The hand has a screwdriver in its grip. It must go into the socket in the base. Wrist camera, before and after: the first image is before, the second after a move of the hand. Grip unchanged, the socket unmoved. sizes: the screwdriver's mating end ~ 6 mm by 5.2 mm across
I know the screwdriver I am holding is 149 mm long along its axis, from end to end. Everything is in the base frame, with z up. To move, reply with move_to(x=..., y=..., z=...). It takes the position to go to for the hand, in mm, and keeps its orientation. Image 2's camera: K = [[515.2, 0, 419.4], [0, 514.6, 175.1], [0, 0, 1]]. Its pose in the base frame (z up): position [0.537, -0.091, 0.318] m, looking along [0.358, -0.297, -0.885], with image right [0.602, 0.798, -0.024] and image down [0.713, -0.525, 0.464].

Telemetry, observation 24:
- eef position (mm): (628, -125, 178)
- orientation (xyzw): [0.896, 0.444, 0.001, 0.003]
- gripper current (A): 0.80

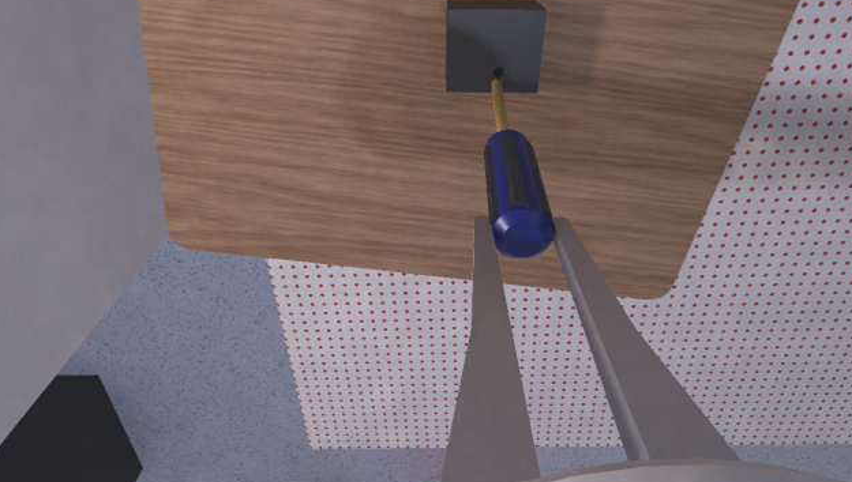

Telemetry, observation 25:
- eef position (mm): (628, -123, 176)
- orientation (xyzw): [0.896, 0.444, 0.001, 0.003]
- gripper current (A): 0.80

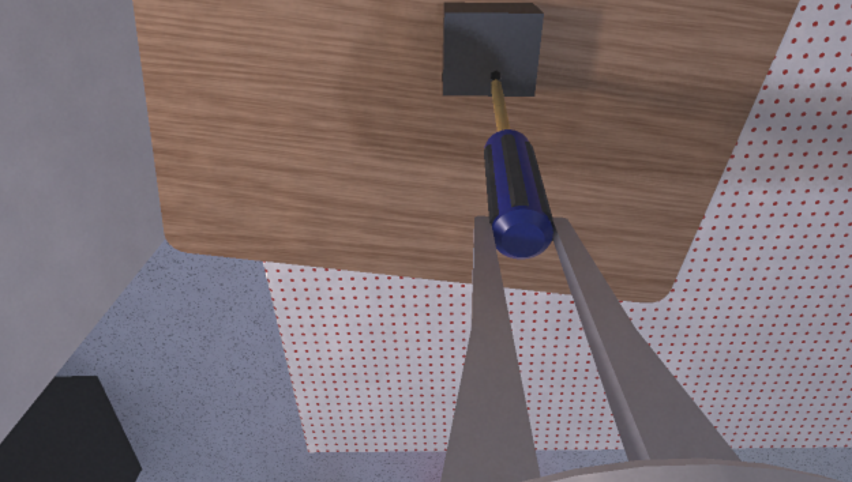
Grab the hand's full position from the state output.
(628, -123, 176)

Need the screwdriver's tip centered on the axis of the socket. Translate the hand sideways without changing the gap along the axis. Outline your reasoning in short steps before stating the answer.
Now at (628, -123, 176)
Move by (-3, 2, 0)
x: 628 - 3 = 625
y: -123 + 2 = -121
z: 176 + 0 = 176
Final answer: move_to(x=625, y=-121, z=176)
